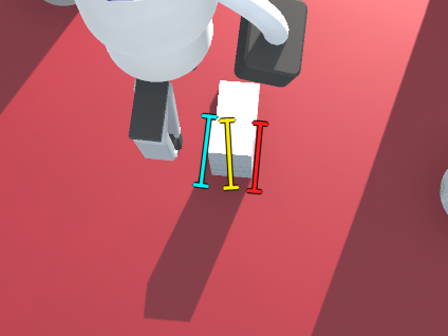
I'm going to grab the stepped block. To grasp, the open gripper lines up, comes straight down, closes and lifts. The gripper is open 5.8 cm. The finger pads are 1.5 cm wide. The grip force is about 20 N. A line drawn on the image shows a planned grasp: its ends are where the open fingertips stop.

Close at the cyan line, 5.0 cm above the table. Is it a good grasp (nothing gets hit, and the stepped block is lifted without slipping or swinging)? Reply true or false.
true
